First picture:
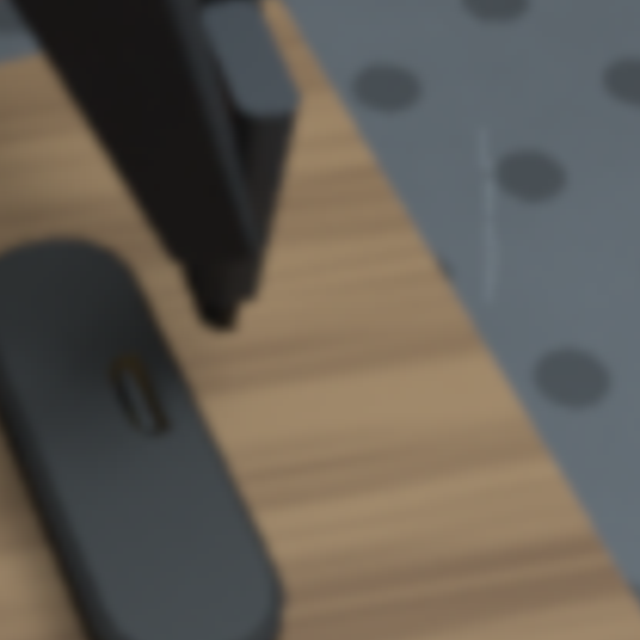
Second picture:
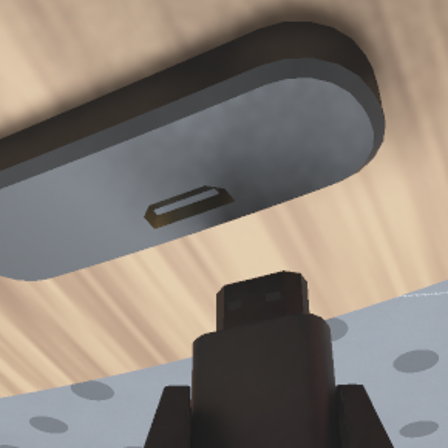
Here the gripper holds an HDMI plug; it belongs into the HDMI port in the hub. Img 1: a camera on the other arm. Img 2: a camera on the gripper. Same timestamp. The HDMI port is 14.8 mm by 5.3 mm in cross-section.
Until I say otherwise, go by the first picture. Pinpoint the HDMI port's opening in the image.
(137,395)

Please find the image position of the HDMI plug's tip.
(204,296)

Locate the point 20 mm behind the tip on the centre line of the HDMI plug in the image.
(223,196)

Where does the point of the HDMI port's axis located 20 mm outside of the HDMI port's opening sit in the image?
(141,302)

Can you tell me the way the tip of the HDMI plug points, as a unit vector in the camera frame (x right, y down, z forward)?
[-0.03, 0.58, 0.82]

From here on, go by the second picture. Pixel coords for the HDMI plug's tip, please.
(259,284)

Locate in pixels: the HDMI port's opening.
(185,205)

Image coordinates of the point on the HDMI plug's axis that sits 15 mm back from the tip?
(261,370)

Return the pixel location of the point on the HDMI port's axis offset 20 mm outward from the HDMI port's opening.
(177,311)

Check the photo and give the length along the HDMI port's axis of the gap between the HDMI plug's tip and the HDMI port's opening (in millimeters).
9.5

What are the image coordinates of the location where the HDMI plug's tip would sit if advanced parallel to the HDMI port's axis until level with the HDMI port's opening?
(258,237)

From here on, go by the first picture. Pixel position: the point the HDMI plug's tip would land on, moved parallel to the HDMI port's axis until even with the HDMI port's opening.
(201,340)

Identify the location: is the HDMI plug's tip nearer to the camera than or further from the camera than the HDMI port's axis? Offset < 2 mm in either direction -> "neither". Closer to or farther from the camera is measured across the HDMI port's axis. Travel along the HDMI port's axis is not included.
Further

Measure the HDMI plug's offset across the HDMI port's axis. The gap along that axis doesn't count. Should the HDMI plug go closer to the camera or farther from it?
Closer

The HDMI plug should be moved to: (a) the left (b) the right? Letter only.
a

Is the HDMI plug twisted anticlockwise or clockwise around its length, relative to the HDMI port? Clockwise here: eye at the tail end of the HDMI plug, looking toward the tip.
Clockwise

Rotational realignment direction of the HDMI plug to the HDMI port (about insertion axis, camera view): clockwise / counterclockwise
counterclockwise

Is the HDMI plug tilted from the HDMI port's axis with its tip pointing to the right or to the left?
Left

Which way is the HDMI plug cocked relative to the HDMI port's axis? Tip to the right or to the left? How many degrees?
4° left

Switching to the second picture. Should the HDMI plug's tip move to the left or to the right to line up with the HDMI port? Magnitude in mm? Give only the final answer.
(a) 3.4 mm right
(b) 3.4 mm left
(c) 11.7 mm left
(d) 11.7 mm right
c

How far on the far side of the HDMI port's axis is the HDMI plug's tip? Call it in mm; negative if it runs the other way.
7.1
